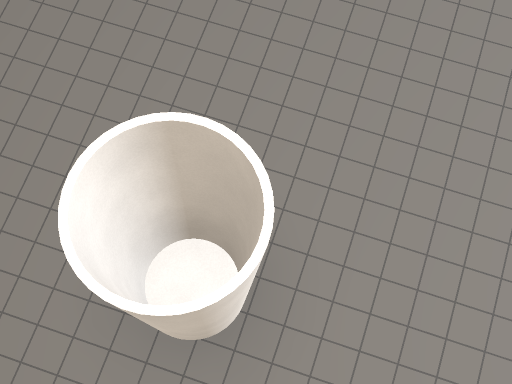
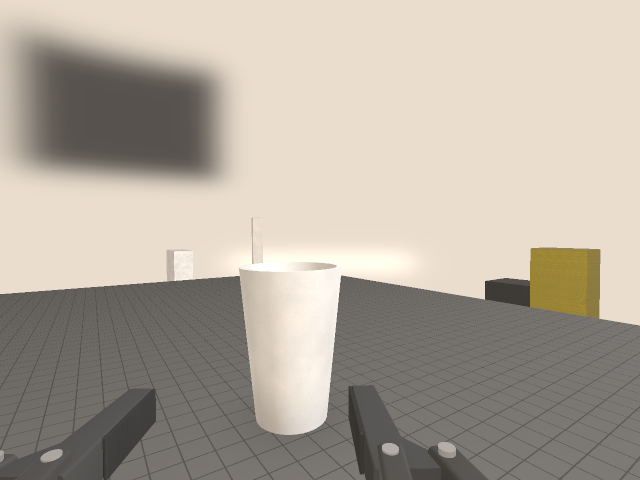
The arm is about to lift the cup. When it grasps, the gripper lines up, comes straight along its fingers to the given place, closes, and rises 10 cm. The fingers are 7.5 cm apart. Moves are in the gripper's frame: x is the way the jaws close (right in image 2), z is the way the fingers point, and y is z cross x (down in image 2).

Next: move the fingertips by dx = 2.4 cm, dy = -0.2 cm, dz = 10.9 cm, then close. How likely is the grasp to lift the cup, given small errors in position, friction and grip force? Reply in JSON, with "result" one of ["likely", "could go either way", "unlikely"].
{"result": "unlikely"}

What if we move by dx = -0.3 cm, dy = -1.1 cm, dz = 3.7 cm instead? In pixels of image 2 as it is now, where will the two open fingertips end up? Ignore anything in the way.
(183, 345) and (333, 344)

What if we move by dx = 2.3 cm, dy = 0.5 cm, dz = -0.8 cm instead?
(210, 427) and (412, 424)

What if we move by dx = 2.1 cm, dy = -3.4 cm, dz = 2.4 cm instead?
(224, 305) and (387, 303)
